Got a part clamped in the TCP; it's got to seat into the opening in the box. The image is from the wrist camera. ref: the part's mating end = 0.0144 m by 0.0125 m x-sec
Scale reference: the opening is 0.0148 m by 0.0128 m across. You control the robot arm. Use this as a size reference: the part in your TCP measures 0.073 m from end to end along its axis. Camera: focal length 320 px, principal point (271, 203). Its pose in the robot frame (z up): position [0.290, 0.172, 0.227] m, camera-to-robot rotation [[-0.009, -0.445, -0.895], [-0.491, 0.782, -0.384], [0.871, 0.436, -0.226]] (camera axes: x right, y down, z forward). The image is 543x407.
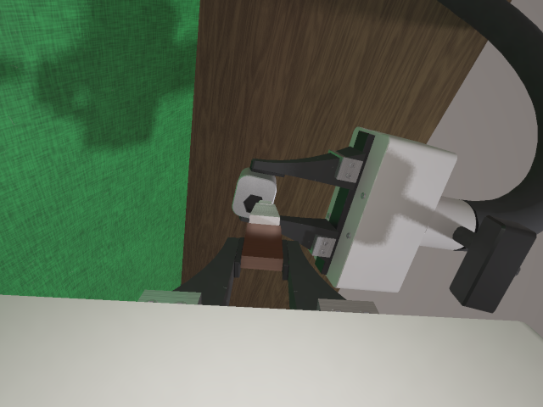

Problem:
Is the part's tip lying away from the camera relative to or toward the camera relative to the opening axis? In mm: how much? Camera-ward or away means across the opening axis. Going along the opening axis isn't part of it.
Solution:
4.0 mm toward
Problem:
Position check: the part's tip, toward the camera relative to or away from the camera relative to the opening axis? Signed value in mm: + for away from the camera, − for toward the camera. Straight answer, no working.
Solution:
-4.0
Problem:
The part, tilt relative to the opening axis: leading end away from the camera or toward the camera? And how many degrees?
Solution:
0°
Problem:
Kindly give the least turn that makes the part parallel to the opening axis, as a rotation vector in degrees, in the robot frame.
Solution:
[0, 0, 0]
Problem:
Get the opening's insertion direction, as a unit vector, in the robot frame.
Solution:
[-0.70, -0.62, -0.35]
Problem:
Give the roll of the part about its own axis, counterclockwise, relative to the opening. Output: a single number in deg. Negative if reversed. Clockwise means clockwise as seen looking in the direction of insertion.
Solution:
9
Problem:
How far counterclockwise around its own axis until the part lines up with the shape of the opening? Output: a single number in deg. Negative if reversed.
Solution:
-9
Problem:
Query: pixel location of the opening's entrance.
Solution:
(254, 204)
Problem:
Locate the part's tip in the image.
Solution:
(264, 207)
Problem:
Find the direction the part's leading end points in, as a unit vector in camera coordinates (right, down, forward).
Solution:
[0.00, -0.32, 0.95]
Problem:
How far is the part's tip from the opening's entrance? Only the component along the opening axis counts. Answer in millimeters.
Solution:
15.6 mm
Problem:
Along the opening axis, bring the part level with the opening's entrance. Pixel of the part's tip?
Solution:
(265, 200)
